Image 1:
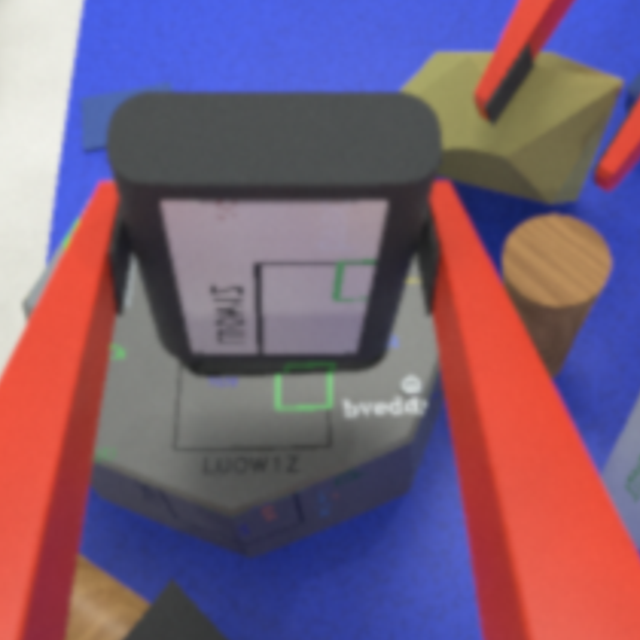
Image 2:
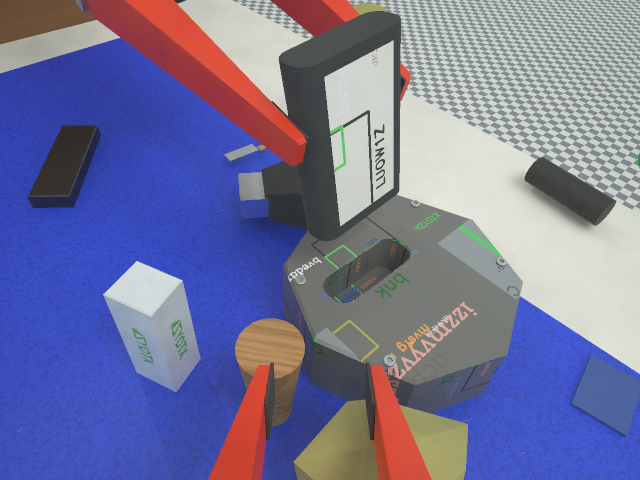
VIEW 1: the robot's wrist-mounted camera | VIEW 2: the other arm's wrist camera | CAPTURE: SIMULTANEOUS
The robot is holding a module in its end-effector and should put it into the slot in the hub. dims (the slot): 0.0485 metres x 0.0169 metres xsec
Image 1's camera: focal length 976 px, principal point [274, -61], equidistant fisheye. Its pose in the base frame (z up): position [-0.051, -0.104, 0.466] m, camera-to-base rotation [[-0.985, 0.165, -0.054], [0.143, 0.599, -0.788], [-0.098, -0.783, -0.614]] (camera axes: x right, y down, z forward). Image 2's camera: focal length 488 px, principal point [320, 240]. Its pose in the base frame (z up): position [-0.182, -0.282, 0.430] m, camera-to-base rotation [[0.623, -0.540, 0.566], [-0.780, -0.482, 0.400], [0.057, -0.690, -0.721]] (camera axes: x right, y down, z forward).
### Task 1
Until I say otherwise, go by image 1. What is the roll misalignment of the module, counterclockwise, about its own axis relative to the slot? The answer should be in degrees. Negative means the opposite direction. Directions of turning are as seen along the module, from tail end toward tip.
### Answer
0
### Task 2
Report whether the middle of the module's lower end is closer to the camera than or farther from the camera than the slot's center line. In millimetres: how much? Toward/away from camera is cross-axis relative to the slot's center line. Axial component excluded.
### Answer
Closer, 12 mm
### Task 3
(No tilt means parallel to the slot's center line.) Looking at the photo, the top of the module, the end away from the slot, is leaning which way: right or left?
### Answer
right
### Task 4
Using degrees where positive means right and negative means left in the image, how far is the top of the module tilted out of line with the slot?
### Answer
4°
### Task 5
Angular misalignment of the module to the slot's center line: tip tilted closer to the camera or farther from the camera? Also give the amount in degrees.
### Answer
Farther, 9°
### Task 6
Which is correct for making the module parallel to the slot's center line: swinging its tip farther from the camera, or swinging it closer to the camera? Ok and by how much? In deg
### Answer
Closer, 9°
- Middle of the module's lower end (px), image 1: [274, 326]
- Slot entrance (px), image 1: [282, 342]
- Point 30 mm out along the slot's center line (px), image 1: [269, 275]
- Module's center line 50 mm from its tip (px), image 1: [274, 212]
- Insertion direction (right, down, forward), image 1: [0.10, 0.78, 0.61]
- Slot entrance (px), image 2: [368, 267]
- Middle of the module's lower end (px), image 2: [355, 207]
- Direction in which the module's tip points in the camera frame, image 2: [0.11, 0.71, 0.69]
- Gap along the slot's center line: 29 mm
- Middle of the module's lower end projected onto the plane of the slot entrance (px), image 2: [348, 253]
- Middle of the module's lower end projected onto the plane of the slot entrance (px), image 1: [287, 387]
